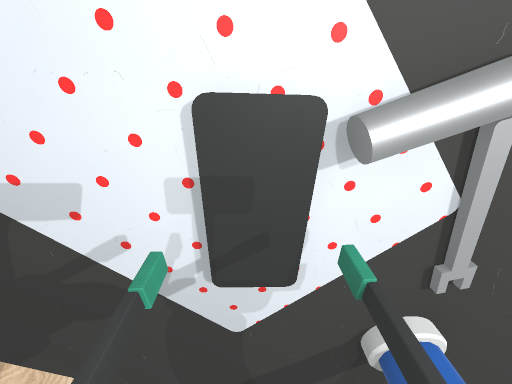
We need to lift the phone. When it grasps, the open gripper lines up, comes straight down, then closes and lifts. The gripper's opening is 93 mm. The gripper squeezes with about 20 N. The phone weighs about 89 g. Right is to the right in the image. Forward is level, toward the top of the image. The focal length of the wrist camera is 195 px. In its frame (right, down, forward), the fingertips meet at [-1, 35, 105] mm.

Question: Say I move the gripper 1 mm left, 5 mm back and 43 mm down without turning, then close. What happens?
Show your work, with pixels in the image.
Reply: Open fingertips: [187, 219] and [312, 215]
Their height above the table: 6 mm
Way in: clear.
The fingers overlap it by 4 mm from their tips.
Width at the pads: 75 mm
Once gripped, the pads press on it head-on.
Weight: about 89 g
Center of mass: [256, 212], 3 mm horizontally from the middle of where it's gripped
The pads can hold that.
Answer: It's held firmly, and lifts cleanly.
